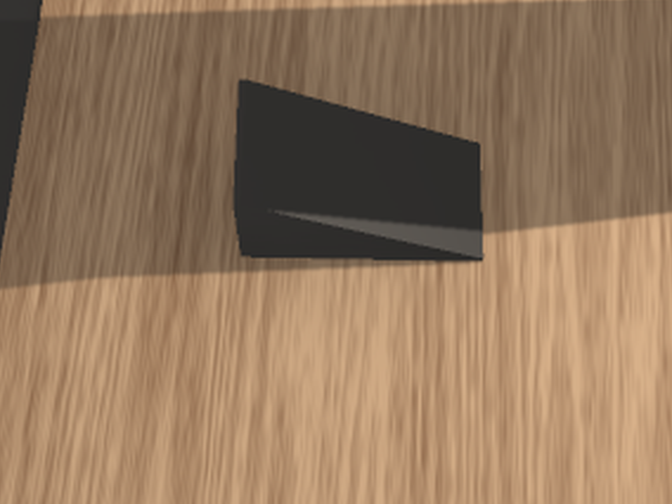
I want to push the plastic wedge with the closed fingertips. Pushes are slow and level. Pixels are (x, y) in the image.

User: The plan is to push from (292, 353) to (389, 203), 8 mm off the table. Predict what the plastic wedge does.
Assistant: It slides, and turns counterclockwise by about 30° (seen from above).

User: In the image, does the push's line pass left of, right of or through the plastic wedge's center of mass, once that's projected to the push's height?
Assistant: Right of it
